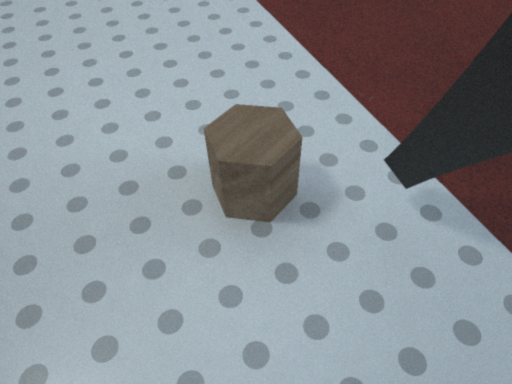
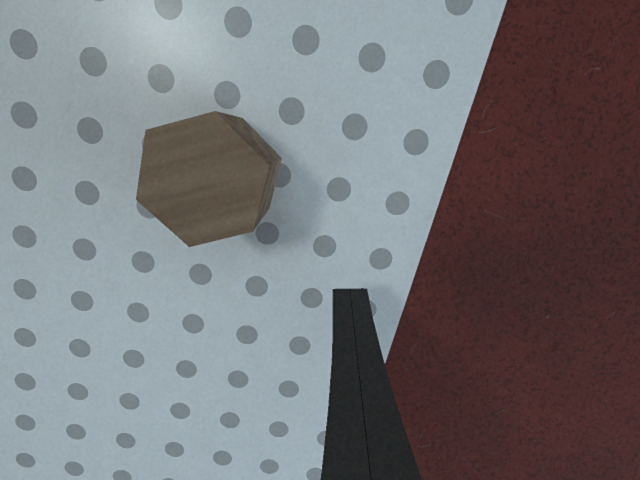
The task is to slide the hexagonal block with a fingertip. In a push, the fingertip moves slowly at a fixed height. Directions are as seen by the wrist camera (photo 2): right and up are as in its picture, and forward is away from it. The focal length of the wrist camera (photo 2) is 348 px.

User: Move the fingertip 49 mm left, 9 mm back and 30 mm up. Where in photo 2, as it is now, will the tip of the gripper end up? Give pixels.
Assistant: (212, 217)

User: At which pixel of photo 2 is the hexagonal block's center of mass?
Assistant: (218, 176)

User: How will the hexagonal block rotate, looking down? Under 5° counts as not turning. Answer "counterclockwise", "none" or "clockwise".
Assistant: clockwise
